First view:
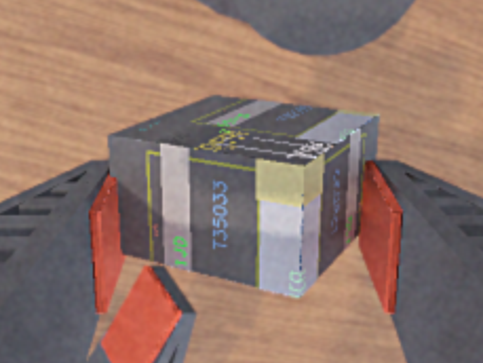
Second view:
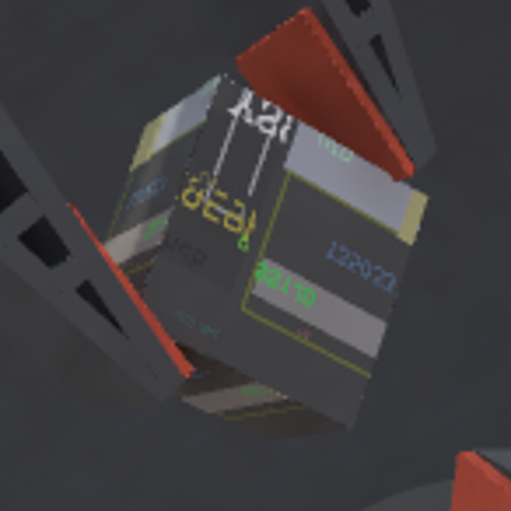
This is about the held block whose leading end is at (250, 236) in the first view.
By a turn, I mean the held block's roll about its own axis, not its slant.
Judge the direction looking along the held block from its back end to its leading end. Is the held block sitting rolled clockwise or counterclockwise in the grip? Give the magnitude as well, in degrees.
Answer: 28° clockwise

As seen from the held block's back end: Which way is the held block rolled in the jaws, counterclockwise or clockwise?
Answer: clockwise
